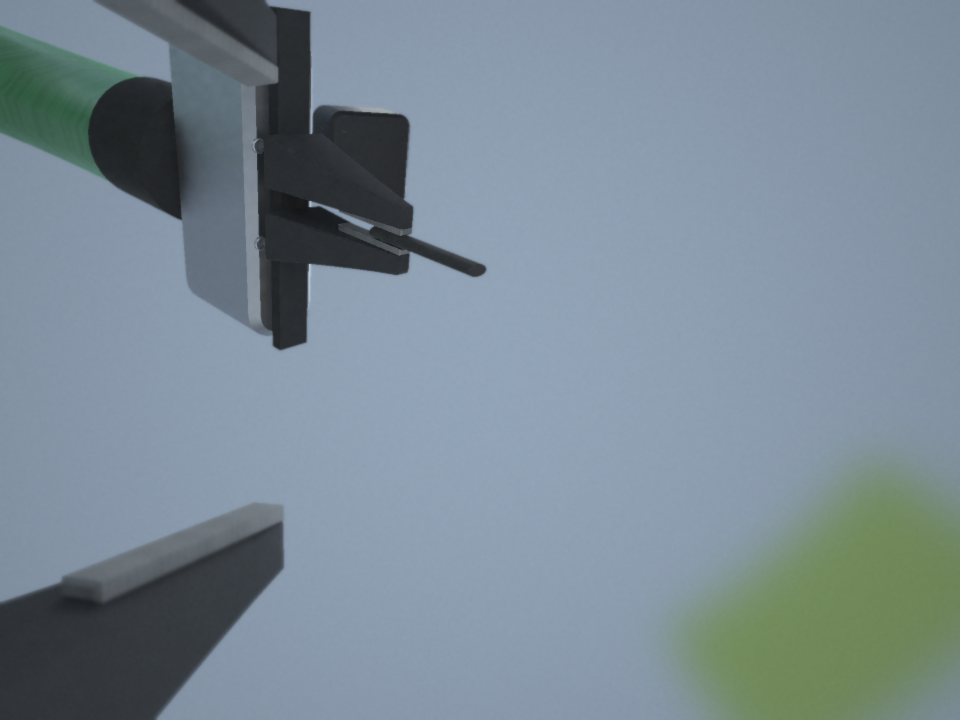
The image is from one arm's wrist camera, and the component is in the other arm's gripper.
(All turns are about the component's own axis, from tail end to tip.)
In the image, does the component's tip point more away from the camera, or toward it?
toward
